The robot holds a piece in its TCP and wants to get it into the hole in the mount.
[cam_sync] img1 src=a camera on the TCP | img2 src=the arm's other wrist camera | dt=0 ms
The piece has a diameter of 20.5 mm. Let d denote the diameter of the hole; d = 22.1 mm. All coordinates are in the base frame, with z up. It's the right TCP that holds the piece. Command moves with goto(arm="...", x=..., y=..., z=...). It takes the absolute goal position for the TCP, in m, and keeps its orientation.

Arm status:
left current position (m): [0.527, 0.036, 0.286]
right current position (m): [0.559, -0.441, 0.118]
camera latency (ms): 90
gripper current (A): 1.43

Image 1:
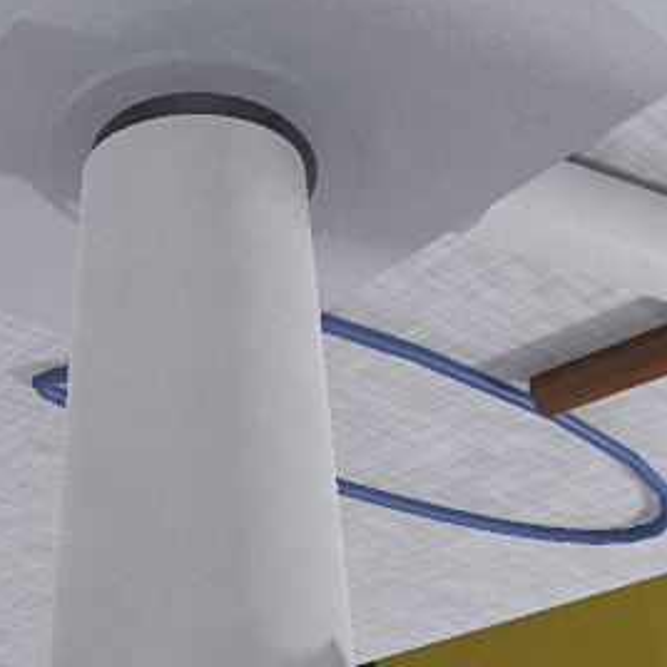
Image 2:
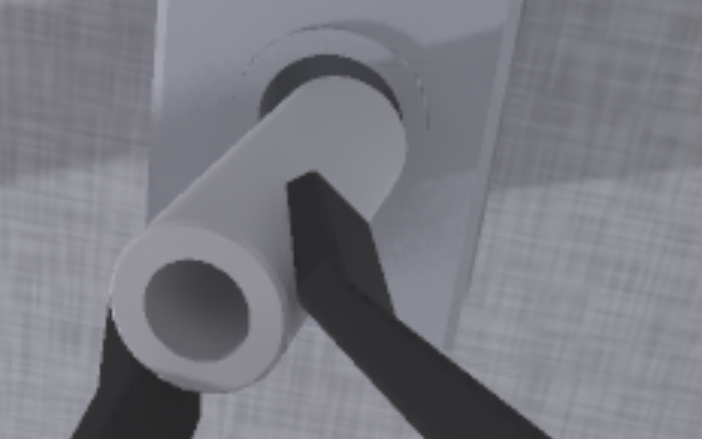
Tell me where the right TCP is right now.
[0.559, -0.441, 0.118]
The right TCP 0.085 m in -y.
goto(arm="right", x=0.559, y=-0.526, z=0.118)
